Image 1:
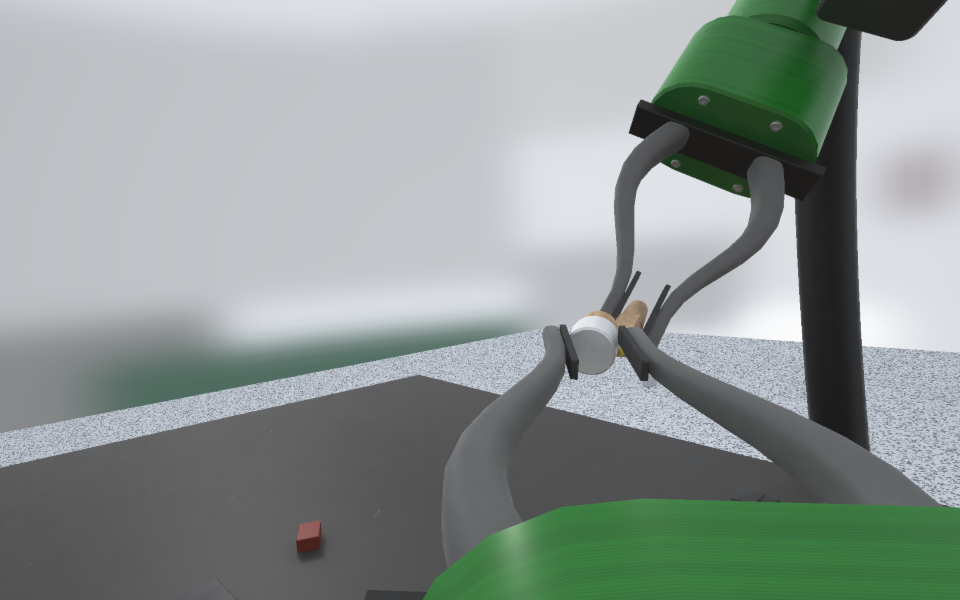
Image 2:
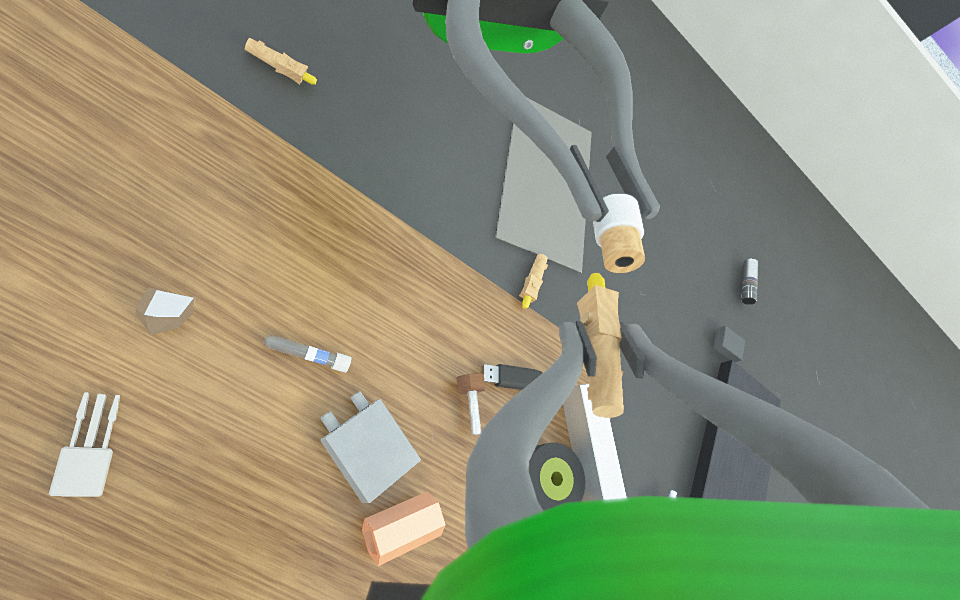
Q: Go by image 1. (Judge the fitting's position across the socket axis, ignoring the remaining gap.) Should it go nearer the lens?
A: Yes
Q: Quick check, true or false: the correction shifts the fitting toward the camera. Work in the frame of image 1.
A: True
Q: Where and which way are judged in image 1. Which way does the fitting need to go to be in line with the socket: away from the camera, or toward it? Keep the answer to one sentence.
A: It needs to go toward the camera.
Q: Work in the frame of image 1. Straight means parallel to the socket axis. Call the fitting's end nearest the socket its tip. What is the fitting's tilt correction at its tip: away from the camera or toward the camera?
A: The tip needs 3° toward the camera.
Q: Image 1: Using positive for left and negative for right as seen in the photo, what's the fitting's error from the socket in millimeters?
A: -8.4 mm
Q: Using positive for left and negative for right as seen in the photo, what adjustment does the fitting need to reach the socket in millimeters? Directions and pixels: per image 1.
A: +8.4 mm
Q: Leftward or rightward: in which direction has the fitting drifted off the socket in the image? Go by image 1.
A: Rightward
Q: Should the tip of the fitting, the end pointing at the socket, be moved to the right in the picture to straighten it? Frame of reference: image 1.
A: Yes
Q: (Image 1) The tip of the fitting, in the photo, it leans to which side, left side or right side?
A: left
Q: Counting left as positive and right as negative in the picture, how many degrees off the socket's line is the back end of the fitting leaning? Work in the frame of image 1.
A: -4°
